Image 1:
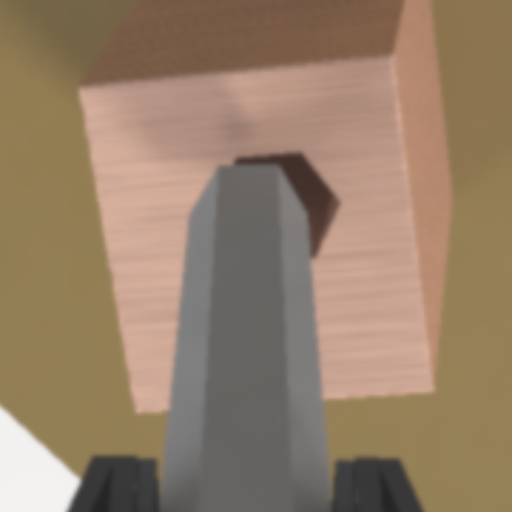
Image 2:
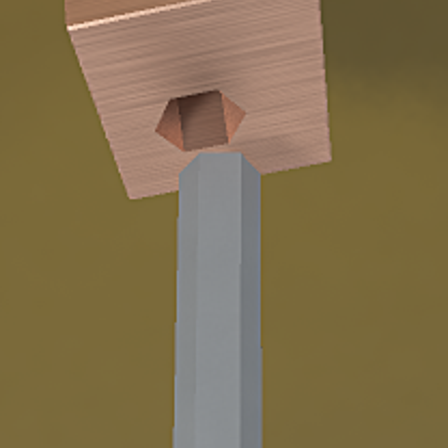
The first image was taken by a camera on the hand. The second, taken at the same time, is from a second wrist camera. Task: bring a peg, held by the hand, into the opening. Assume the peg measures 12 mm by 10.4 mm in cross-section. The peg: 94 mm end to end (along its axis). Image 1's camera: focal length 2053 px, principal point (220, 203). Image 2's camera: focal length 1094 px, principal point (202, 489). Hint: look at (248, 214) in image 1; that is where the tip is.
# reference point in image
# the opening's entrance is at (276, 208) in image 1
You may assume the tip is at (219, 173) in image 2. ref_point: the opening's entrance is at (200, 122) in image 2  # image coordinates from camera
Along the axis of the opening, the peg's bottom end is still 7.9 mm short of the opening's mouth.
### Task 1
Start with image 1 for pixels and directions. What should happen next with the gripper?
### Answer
Tilt the peg's rear end 5° left and 6° to the far side, pivoting on its tip. Roll it 8° counterclockwise, as seen from its rear end. Shift the peg 2.6 mm right and 1.5 mm to the far side. Then guide it straight in.
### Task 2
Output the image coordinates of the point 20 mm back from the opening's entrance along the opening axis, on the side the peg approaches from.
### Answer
(252, 281)
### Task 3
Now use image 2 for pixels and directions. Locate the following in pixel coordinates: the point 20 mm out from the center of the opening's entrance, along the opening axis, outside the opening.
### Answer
(215, 235)
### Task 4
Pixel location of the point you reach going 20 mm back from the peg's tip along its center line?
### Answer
(218, 296)
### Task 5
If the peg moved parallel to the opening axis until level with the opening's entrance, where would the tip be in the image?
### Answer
(213, 130)
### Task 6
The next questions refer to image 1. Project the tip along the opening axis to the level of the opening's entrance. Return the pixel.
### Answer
(257, 187)
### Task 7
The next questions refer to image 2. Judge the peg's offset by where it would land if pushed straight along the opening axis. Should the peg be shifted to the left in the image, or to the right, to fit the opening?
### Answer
It should be shifted to the left.
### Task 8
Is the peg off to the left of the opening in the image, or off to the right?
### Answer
It's off to the right.
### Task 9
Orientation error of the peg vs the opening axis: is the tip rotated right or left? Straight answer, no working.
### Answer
right
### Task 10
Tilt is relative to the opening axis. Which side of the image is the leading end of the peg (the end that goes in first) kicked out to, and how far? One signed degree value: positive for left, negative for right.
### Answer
-7°
